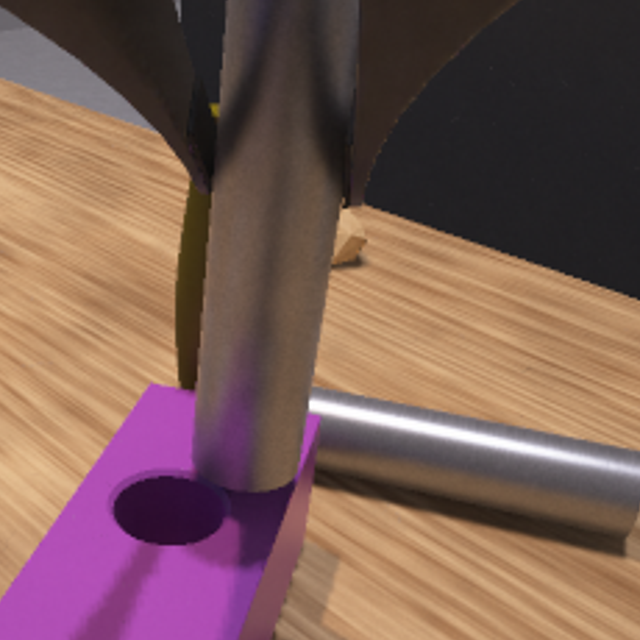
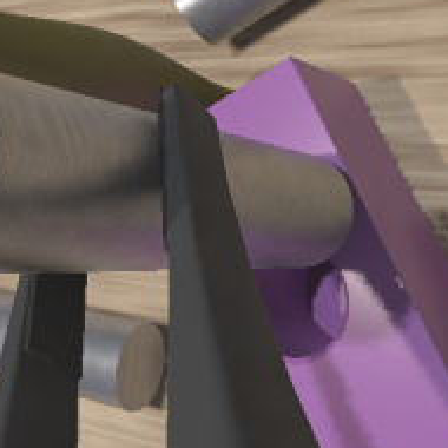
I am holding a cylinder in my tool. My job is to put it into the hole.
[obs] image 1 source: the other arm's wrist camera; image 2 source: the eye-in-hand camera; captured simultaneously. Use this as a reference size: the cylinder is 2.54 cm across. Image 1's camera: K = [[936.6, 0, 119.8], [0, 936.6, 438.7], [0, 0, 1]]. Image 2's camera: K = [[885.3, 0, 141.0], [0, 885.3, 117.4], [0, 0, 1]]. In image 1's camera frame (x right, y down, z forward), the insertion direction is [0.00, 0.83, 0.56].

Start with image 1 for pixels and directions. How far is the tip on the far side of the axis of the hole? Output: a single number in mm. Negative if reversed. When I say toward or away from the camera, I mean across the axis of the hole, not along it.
12.2
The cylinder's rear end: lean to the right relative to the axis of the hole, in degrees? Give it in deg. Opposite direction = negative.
1.3
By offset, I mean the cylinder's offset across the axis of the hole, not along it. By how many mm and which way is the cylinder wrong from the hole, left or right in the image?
16.9 mm right
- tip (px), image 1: (244, 458)
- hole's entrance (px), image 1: (169, 505)
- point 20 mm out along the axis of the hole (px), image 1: (171, 433)
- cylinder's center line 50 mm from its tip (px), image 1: (268, 262)
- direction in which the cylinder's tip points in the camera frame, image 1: [-0.02, 0.82, 0.57]
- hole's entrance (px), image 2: (289, 300)
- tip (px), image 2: (297, 209)
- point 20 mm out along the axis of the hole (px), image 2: (249, 304)
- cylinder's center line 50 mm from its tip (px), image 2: (186, 196)
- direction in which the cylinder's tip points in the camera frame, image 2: [0.54, 0.13, 0.83]
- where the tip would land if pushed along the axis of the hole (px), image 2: (308, 210)
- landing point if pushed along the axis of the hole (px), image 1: (243, 478)
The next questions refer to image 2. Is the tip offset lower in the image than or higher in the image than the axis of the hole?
higher
